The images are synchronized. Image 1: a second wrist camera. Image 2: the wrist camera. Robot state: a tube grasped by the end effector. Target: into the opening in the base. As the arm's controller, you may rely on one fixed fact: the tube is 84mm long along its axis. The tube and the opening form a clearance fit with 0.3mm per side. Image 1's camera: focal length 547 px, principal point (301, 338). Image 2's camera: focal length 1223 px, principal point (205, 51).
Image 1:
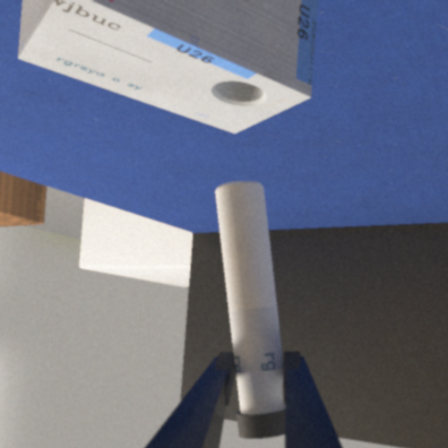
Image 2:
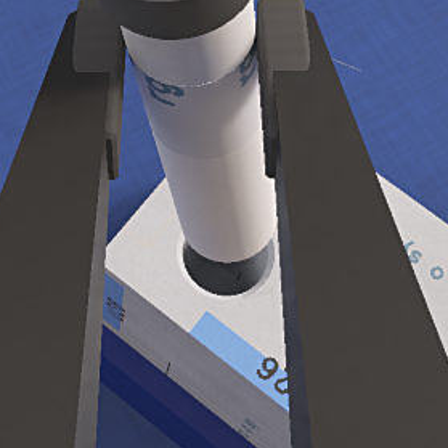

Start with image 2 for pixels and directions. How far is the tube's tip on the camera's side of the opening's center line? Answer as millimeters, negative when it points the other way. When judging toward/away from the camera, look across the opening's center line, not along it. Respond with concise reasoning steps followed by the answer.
Image 2: leading end at (229, 218), opening at (225, 251)
Image 1: leading end at (239, 186), opening at (239, 94)
Let g be the gap along the axis, d the offset away from image 2's camera, and s the offset to the right in image 2
s ≈ -1.4 mm
In image 2 it looks 5.4 mm out along the axis: 0.32 g + 0.95 d + 0.01 s = 5.4
In image 1 it looks 28.2 mm out along the axis: 0.92 g + 0.4 d - 0.08 s = 28.2
Solving: g = 32.9 mm, d = -5.4 mm
Answer: 5.4
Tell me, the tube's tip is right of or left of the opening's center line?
left
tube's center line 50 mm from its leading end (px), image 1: (256, 334)
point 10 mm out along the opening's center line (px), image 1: (236, 123)
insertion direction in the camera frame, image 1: [0.07, -1.00, 0.01]
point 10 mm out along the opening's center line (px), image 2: (231, 235)
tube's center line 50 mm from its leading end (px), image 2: (199, 74)
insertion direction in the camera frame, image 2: [-0.09, 0.45, 0.89]
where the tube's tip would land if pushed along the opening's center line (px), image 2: (210, 274)
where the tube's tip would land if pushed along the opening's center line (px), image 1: (246, 88)
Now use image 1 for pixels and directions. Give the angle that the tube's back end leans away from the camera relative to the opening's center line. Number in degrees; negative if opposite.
2
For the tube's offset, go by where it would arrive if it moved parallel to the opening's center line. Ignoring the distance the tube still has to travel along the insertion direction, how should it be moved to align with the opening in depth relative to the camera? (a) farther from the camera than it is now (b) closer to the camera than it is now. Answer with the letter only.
a
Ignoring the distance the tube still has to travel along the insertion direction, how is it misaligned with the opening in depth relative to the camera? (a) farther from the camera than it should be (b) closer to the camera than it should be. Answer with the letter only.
b
